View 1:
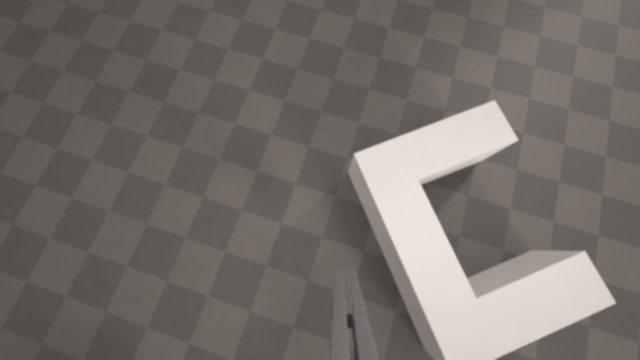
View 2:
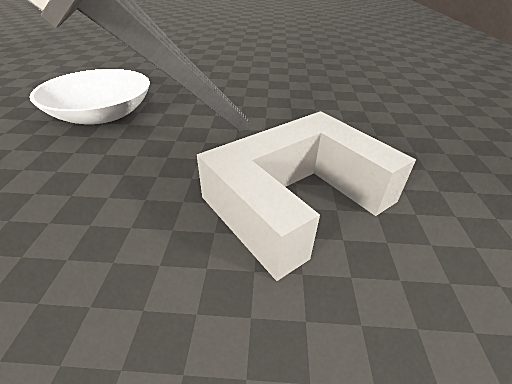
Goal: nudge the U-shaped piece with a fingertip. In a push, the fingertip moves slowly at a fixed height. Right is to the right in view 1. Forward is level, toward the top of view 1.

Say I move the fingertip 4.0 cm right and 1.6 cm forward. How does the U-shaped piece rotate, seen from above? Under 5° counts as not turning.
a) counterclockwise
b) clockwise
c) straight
c

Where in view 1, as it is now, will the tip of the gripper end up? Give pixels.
(430, 241)

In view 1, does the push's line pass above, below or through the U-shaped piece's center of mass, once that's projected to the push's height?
Through it
